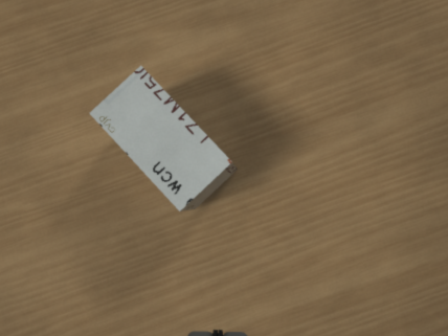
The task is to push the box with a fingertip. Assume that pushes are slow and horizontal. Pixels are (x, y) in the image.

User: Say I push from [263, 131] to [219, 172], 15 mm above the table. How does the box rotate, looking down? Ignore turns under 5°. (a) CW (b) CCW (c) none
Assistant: a
